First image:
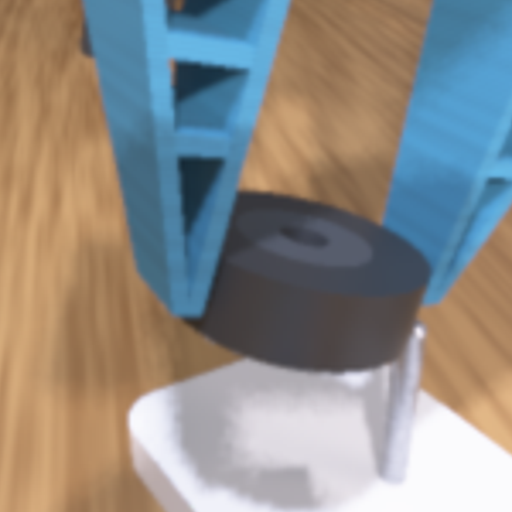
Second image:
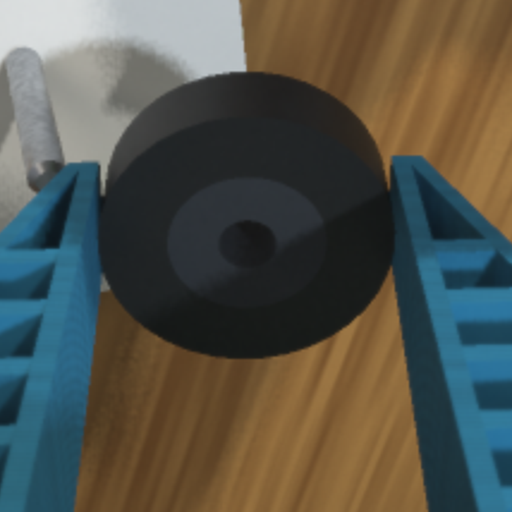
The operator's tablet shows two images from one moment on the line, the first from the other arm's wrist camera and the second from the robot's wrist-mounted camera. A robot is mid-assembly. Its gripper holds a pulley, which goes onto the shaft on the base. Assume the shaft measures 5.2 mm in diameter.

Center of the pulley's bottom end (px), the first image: [285, 310]
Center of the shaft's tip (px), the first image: [411, 322]
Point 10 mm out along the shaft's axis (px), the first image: [418, 266]
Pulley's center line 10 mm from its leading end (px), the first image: [302, 244]
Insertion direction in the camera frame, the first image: [-0.02, 0.86, 0.52]
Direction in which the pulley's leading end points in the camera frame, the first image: [-0.22, 0.88, 0.41]
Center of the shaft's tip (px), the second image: [48, 181]
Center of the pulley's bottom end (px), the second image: [246, 190]
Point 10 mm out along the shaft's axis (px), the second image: [58, 227]
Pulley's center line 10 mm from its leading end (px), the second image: [247, 238]
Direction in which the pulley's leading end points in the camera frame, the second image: [-0.06, -0.47, 0.88]
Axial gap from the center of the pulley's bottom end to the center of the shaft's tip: 9.1 mm
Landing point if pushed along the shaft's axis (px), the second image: [229, 152]
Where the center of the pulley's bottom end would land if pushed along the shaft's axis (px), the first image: [283, 364]

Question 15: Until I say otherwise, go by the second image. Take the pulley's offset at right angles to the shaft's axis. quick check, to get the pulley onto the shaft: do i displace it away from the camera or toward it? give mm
toward the camera, 4.5 mm

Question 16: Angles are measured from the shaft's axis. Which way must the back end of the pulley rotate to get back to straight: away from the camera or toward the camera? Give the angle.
Away from the camera, 4°

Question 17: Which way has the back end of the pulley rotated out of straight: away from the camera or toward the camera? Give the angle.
Toward the camera, 4°

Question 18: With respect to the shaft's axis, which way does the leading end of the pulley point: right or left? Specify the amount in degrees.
Right, 13 deg

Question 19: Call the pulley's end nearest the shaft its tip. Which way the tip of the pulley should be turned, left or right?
It should be turned to the left.

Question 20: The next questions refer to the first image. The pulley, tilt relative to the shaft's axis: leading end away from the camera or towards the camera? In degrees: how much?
Towards, 8 deg

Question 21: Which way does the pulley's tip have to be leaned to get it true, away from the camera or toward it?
Away
